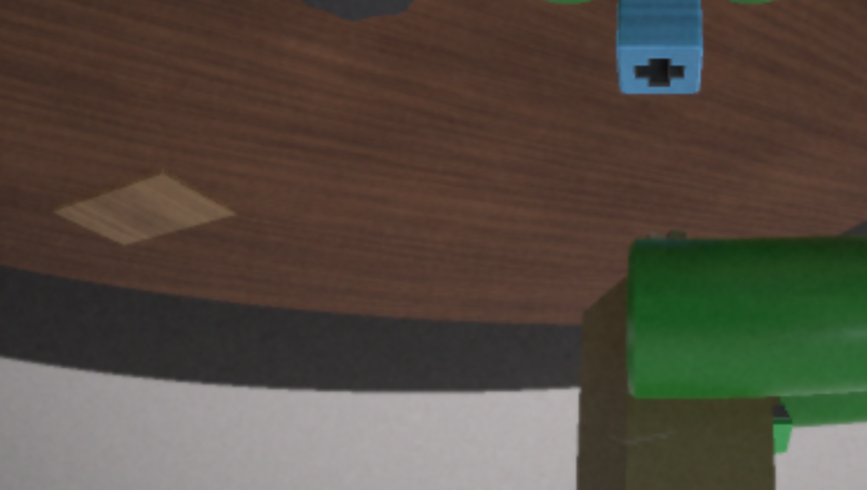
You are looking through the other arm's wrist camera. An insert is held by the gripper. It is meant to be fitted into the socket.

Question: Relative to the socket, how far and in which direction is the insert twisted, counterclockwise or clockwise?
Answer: It's twisted 22.5° clockwise.
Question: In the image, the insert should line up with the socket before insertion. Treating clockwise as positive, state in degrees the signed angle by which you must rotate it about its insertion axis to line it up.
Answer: -22.5°
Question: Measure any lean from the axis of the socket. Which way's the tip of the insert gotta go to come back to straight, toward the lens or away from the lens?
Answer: Toward
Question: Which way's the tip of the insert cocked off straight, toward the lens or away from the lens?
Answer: Away
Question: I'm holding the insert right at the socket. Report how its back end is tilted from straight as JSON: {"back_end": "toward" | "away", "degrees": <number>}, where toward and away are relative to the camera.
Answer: {"back_end": "toward", "degrees": 1.8}
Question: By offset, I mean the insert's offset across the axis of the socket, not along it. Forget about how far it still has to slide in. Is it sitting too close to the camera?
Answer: Yes
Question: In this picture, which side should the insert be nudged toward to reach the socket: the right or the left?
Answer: It should be nudged toward the left.
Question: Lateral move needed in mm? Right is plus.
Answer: -1 mm
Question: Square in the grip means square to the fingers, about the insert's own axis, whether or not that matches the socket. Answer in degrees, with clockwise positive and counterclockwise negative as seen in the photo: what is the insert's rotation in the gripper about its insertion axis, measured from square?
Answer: +22.5°
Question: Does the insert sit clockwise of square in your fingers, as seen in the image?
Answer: Yes
